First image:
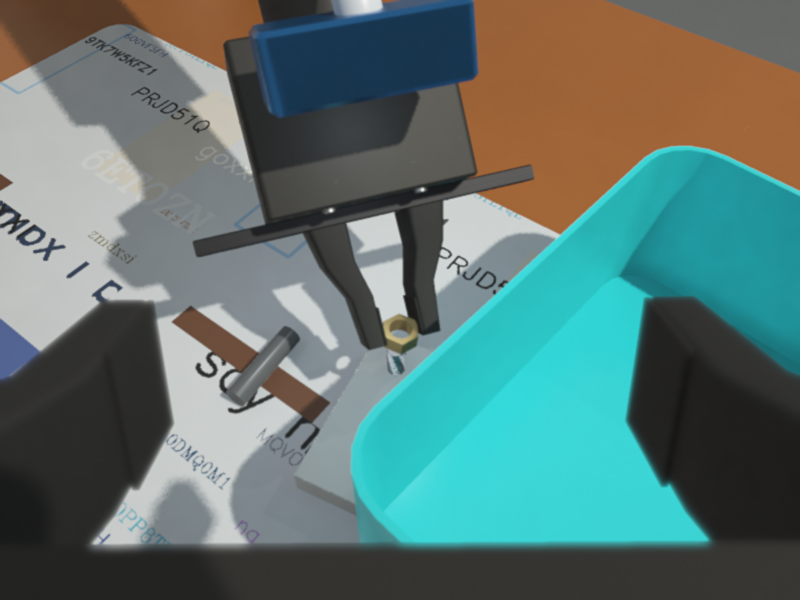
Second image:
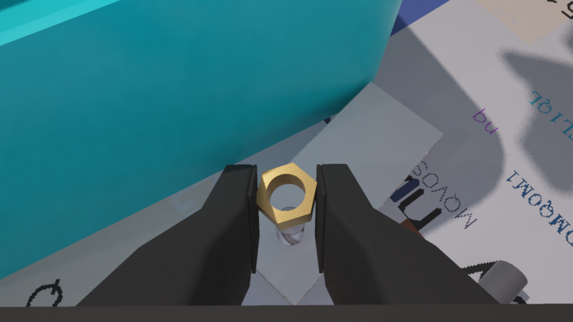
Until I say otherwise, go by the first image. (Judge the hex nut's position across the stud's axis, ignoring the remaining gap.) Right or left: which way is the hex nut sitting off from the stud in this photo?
right
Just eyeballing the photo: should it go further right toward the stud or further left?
It should go further left.
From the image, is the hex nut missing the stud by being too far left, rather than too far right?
No
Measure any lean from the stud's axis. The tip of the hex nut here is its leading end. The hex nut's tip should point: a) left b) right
b
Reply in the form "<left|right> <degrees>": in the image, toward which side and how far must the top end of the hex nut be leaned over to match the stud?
left 5
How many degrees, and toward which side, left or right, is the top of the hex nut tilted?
5 degrees, right
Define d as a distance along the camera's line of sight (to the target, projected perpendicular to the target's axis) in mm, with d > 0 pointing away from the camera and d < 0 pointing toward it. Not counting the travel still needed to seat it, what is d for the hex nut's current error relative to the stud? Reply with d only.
-2
